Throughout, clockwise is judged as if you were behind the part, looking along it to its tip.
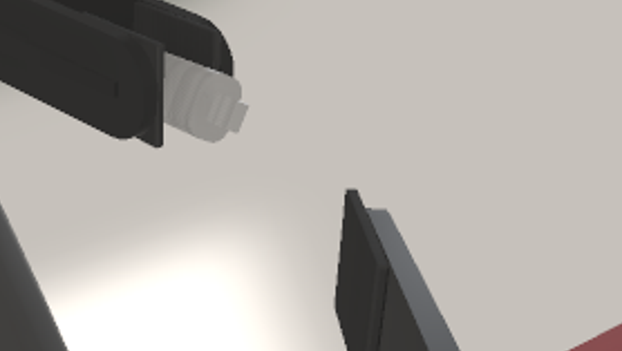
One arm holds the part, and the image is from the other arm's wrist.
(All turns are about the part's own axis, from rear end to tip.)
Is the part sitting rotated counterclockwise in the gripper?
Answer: yes

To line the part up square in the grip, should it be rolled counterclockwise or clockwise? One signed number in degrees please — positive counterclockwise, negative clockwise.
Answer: -27.9
